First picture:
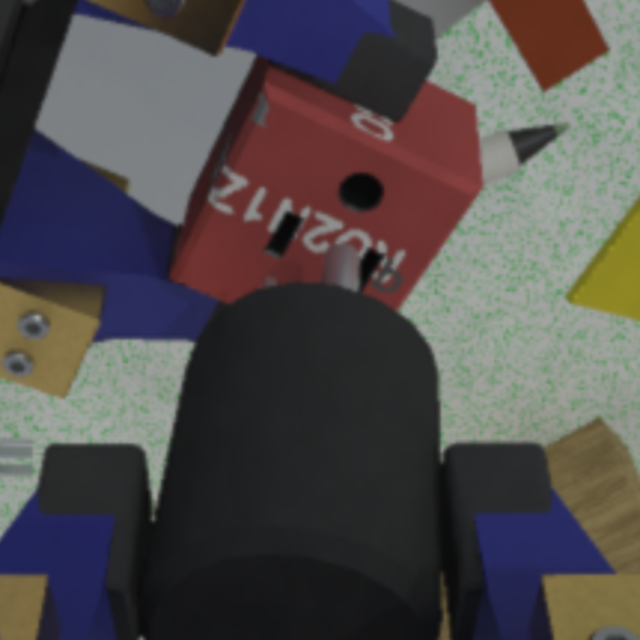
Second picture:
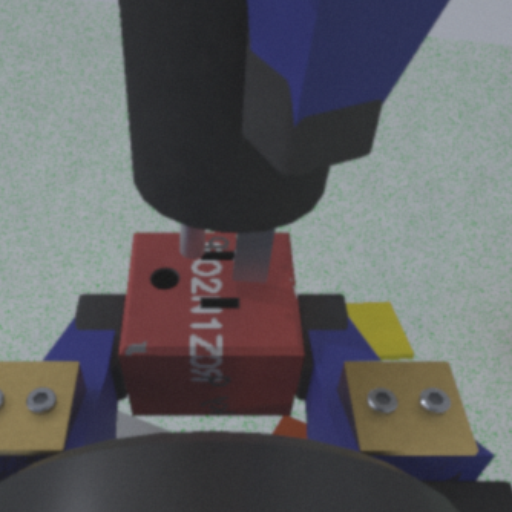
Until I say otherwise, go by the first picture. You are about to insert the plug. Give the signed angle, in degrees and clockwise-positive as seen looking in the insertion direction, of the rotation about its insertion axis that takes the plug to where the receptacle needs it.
-3°

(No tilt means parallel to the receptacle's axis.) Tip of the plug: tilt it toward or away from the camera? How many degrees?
Away, 2°

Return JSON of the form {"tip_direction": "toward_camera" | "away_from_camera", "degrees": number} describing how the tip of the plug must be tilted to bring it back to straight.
{"tip_direction": "away_from_camera", "degrees": 2}

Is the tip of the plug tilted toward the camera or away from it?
toward

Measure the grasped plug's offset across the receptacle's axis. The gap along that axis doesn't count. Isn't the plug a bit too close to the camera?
No

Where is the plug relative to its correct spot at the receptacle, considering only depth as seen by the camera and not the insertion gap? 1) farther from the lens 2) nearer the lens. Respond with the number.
1

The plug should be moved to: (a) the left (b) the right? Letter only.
b

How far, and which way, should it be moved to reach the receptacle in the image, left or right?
2.2 mm right
